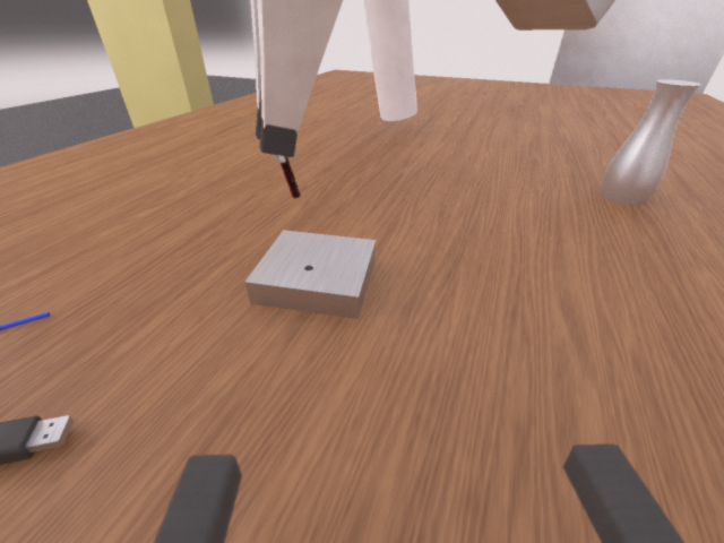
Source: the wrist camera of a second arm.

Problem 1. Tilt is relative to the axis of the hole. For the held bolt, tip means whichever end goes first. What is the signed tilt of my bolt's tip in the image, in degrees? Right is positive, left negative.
12.4°
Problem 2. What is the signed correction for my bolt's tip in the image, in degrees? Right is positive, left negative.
-12.4°
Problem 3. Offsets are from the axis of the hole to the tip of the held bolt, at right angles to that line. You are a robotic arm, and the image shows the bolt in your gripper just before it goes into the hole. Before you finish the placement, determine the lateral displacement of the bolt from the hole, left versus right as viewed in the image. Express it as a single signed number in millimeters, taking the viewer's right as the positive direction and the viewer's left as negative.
-2.6 mm
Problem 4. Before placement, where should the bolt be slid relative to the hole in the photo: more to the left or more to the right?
It should be slid more to the right.
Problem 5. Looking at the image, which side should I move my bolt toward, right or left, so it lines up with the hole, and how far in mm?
Right, 2.6 mm
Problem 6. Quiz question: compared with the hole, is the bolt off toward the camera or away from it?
Toward it
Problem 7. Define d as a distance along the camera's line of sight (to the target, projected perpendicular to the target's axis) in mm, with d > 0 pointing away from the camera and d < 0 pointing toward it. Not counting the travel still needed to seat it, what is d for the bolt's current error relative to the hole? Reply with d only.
-5.3
